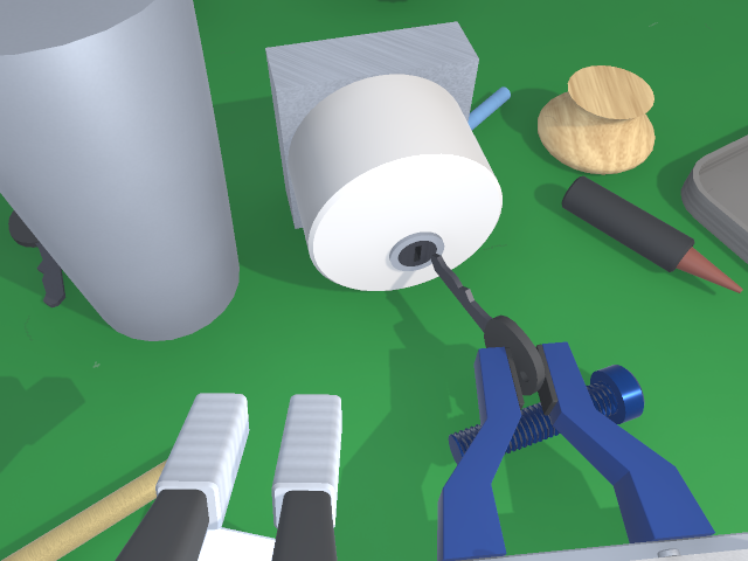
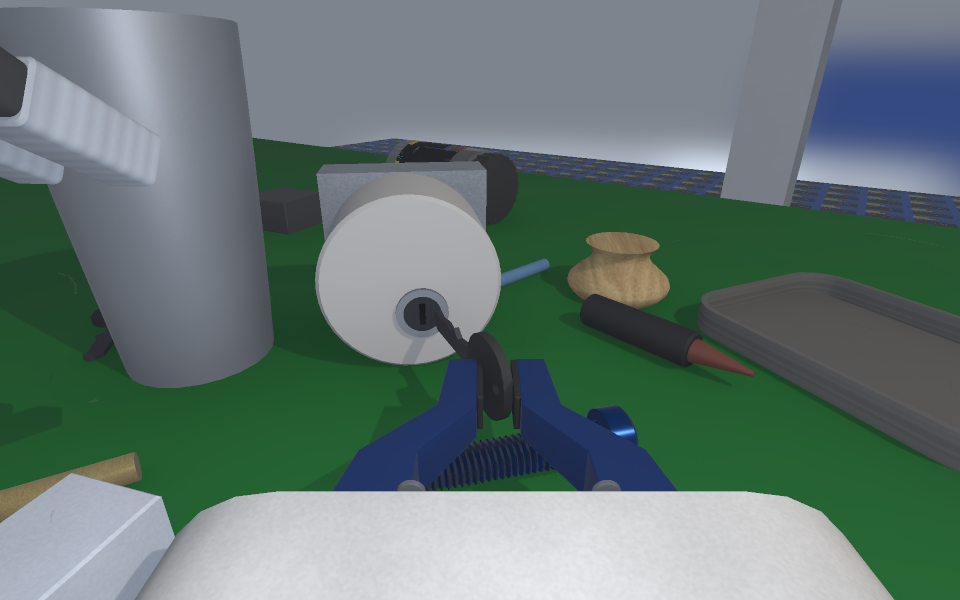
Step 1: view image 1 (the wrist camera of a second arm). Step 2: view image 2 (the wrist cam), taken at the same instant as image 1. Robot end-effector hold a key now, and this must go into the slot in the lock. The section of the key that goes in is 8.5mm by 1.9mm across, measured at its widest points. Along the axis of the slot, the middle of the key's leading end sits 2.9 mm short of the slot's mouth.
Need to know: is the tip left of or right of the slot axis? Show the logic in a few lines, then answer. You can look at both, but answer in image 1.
Tip at [433, 256], slot at [417, 253]
Gap along the axis ≈ 2.9 mm
Pushed straight in, it lands at [431, 250]
Its miss has a component of 13.9 px right
Scale that way ≈ 2.8 px/mm
Offset = 13.9 / 2.8 = 5.0 mm
So: Right
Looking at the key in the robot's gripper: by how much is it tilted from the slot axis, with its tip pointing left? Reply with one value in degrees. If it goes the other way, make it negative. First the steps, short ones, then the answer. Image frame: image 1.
Tip at [433, 256]
50 mm back along its center line: [520, 365]
If it were straight, that would be at [481, 380]
The difference has a component of 42.1 px right
At about 3.22 px/mm, that's 42.1 / 3.22 = 13.1 mm
Its rear end leans asin(13.1 / 50) = 15° that way, so its tip points left
So: 15
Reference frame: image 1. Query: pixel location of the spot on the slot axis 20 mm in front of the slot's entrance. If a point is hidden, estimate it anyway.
[434, 298]
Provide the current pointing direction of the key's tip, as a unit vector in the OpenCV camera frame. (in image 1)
[-0.50, -0.71, 0.50]
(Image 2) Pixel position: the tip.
[436, 315]
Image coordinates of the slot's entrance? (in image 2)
[422, 314]
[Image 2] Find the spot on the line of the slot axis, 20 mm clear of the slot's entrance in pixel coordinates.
[425, 339]
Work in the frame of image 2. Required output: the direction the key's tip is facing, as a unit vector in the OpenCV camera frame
[-0.42, -0.37, 0.83]
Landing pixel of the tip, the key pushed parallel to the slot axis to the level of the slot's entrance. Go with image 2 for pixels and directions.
[435, 312]
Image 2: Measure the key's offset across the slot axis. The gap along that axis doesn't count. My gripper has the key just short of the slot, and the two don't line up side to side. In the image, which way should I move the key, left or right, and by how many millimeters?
Left, 5.1 mm
